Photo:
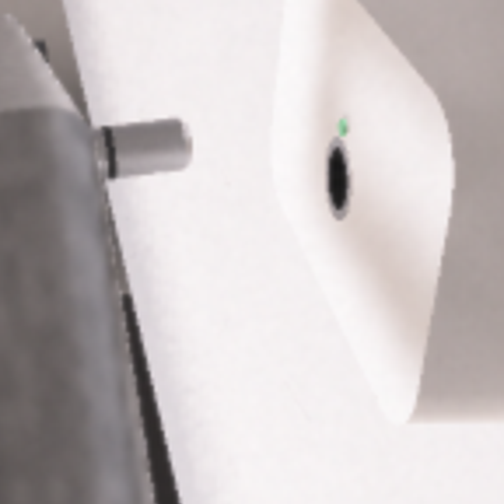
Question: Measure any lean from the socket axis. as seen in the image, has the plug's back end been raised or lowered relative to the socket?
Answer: it's been lowered.
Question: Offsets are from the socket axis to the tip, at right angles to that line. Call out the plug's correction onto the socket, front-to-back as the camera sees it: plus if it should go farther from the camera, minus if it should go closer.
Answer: -10 mm
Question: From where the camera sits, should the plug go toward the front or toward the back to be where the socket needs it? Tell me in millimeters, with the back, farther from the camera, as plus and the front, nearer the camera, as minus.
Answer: -10 mm
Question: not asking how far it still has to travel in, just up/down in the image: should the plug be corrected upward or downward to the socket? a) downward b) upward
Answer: a
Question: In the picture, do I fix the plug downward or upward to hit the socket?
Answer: Fix it downward in the picture.
